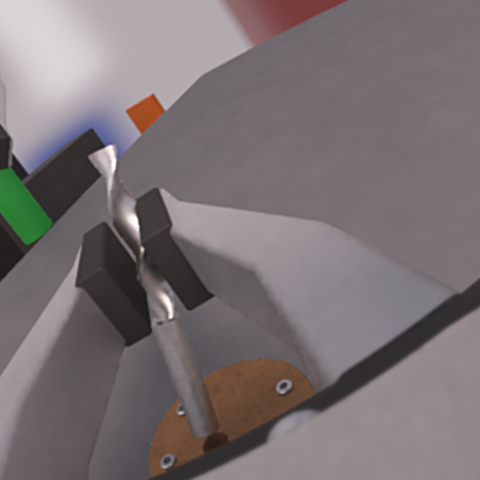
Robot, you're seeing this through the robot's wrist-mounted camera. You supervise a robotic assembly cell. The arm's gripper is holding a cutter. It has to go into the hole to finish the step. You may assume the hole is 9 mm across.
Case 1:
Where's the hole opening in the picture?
[215, 444]

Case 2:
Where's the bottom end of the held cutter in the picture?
[206, 431]

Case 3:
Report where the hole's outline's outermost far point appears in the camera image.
[209, 436]

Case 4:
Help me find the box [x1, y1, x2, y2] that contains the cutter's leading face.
[195, 424, 217, 438]

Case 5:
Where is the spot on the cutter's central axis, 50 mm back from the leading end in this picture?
[151, 280]

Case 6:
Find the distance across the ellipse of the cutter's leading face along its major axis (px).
23 px

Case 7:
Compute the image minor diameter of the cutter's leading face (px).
11 px

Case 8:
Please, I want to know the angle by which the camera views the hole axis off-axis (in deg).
44.3°

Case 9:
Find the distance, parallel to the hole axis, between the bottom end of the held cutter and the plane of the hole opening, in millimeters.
5.9 mm

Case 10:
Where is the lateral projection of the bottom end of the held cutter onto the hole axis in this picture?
[206, 433]

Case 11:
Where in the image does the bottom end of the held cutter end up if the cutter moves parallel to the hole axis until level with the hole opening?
[215, 441]

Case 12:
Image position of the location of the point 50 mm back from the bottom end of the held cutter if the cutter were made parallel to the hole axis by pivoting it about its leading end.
[112, 317]

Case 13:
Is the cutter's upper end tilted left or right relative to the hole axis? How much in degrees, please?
Right, 16.8°

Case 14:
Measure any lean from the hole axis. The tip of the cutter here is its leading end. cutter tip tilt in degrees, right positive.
-16.8

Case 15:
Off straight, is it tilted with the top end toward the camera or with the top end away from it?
Top away

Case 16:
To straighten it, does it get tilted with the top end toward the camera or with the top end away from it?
Top toward

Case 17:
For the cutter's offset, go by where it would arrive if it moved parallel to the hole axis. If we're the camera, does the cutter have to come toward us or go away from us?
toward us

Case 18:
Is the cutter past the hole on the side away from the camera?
Yes
